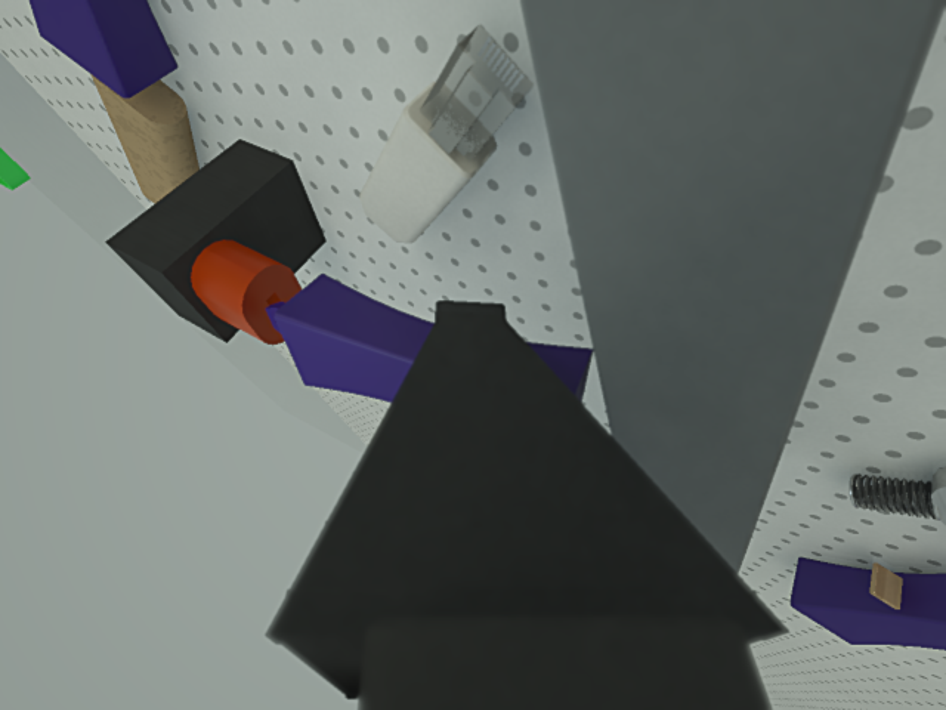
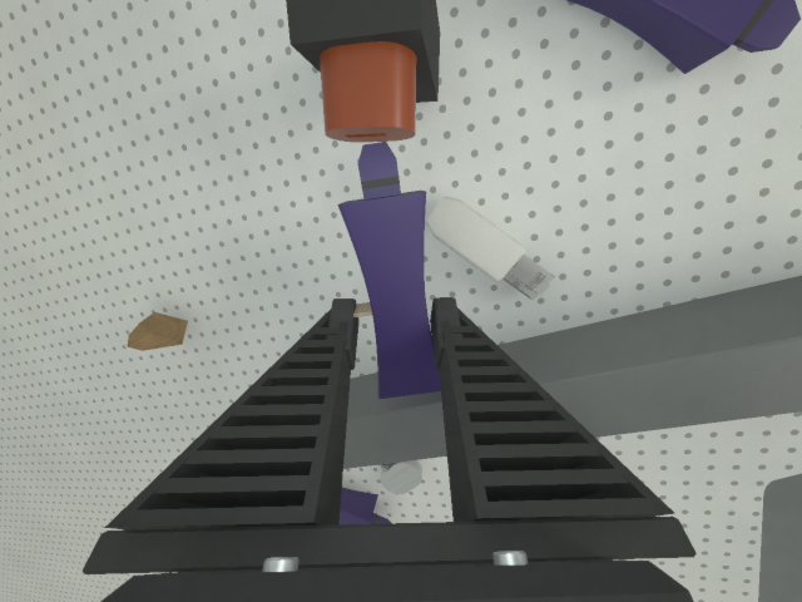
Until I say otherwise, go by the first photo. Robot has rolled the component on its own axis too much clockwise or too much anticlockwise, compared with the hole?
clockwise
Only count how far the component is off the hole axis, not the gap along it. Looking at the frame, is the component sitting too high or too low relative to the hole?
Too low
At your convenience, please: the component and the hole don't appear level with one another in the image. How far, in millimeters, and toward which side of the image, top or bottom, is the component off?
Toward the bottom, 3 mm
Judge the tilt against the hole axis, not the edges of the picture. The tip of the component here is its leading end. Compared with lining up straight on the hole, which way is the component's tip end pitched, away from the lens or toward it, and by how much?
Away from the lens, 5°
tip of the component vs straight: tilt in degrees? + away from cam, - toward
+5°
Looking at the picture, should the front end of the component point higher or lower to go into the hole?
higher
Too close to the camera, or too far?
Too close.
